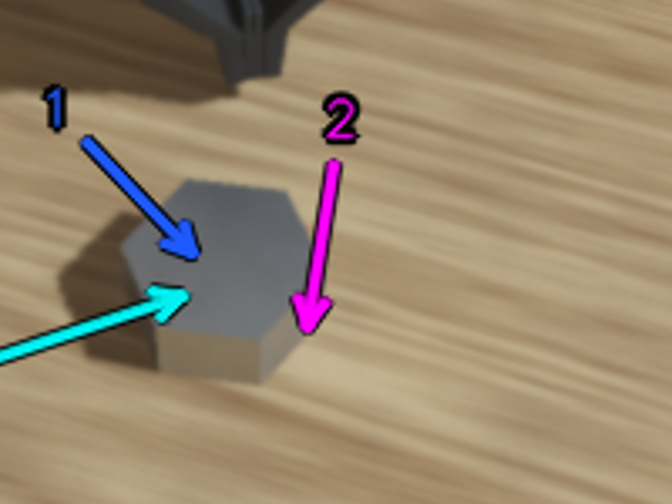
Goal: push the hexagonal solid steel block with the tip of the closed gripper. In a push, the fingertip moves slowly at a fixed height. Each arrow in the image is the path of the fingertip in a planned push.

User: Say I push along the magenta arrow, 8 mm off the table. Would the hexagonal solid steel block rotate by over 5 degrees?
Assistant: Yes.
